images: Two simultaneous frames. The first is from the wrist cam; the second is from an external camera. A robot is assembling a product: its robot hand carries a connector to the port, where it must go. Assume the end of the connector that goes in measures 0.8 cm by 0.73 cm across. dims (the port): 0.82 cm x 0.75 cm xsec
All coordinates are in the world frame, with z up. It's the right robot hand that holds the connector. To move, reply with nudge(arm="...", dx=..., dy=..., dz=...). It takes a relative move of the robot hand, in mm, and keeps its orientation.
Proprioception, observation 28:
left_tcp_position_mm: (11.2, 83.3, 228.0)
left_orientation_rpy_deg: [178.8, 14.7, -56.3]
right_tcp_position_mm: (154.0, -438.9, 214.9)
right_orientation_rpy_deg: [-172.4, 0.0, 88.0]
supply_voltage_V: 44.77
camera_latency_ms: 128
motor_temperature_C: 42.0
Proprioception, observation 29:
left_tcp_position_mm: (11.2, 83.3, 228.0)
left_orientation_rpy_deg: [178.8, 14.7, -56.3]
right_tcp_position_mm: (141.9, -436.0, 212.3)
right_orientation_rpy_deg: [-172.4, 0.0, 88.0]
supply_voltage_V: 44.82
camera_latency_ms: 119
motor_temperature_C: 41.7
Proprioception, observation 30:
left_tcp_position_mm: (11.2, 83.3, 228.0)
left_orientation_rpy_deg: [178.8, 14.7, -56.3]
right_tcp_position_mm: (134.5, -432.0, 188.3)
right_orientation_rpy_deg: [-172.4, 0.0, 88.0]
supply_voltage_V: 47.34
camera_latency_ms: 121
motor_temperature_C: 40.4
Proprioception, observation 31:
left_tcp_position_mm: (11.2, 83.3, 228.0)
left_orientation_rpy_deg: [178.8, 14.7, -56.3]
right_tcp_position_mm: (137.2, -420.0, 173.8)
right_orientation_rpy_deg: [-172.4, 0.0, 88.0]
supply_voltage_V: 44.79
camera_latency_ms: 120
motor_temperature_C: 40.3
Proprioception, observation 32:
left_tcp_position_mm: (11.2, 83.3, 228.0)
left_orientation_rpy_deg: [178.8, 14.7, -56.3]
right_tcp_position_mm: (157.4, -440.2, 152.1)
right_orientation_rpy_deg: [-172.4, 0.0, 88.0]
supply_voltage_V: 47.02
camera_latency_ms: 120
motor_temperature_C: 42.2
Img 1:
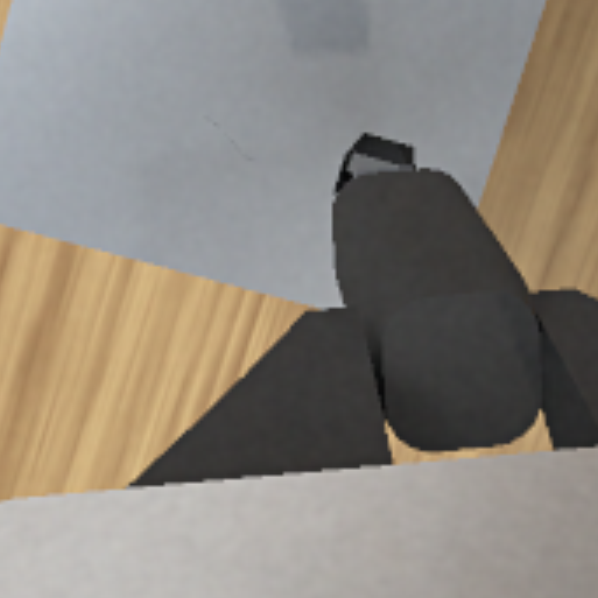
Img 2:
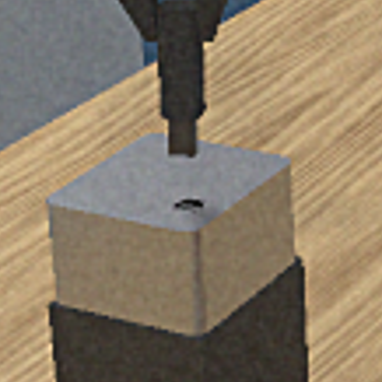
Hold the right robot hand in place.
nudge(arm="right", dx=0.0, dy=0.0, dz=0.0)
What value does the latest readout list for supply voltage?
47.02 V
